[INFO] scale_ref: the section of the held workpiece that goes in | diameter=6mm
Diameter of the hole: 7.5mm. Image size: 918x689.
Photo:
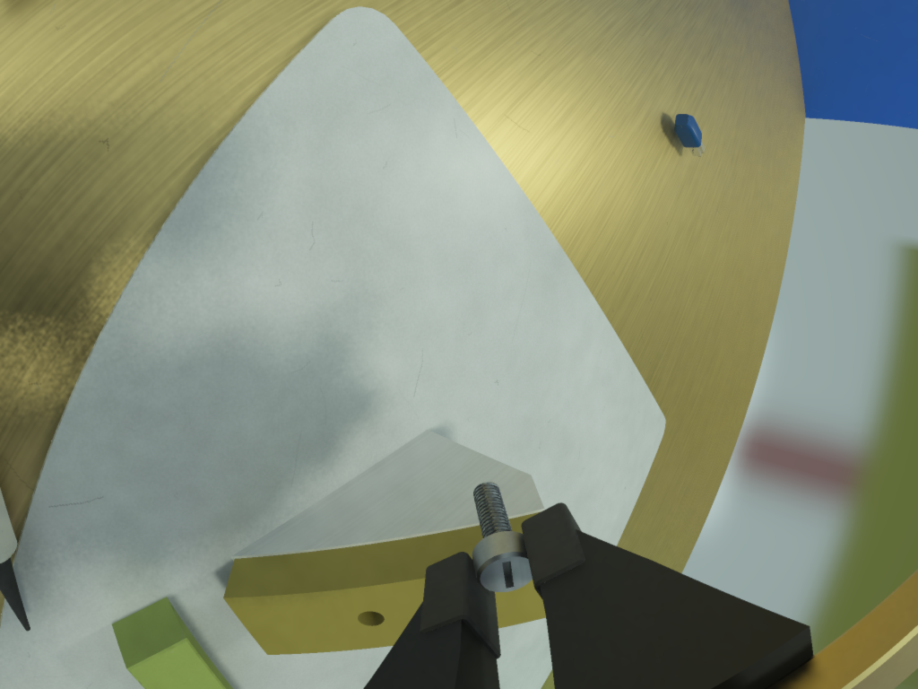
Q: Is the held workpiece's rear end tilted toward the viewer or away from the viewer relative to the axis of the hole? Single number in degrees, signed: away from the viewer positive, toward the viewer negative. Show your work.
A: If it were straight, the held workpiece would be seen about 42° from end-on
It's seen about 42° from end-on
Its rear end leans 42 - 42 = 0°
Answer: 0
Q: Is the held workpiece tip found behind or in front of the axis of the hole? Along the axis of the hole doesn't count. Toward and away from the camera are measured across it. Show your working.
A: Tip at (486, 491), hole at (370, 618)
Gap along the axis ≈ 1.3 mm
Pushed straight in, it lands at (485, 487)
Its miss has a component of 121.4 px toward the viewer
Scale that way ≈ 2.6 px/mm
Offset = 121.4 / 2.6 = 46.7 mm
Answer: In front
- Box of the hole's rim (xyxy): [357, 611, 384, 625]
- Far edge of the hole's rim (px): (372, 625)
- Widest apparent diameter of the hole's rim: 27 px
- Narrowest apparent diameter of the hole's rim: 14 px
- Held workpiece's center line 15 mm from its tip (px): (499, 540)
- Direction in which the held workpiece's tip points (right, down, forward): [-0.12, -0.39, 0.91]
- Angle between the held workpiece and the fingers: 14°
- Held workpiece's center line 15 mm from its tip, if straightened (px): (499, 540)
